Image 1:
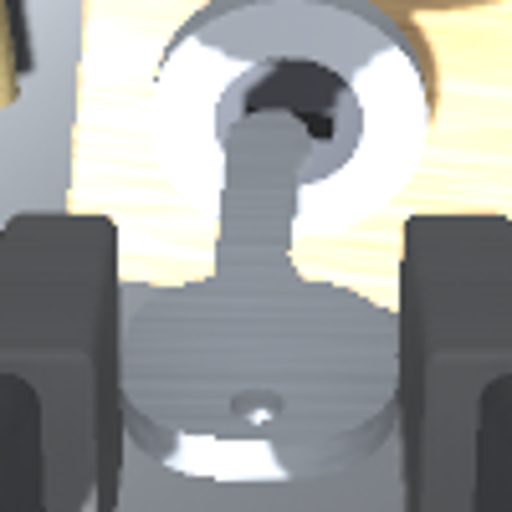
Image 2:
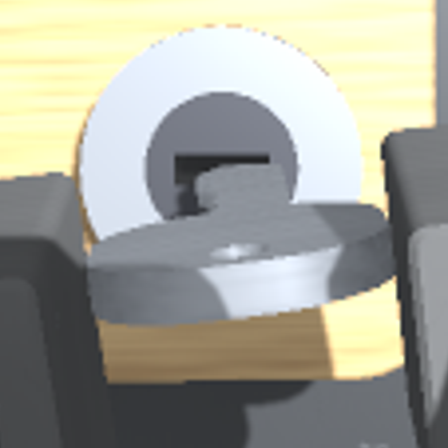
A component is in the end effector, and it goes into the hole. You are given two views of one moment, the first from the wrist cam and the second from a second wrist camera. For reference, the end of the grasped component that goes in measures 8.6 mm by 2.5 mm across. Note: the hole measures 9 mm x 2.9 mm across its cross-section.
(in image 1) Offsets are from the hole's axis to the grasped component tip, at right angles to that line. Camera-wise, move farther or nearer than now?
Farther

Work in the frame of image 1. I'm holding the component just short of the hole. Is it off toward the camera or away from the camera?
It's off toward the camera.

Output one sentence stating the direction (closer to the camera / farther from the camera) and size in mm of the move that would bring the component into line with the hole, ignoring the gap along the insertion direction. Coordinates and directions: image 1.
Move it 0.9 mm farther from the camera.

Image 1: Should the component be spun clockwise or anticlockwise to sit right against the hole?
clockwise

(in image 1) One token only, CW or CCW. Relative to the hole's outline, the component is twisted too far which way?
CCW

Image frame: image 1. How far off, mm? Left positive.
1.3 mm

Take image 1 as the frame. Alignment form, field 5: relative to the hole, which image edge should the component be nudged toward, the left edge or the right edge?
Right edge

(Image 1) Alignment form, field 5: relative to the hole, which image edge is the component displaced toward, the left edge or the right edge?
Left edge

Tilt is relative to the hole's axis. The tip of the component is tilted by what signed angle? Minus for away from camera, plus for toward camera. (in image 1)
-2°

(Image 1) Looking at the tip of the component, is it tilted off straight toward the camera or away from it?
Away
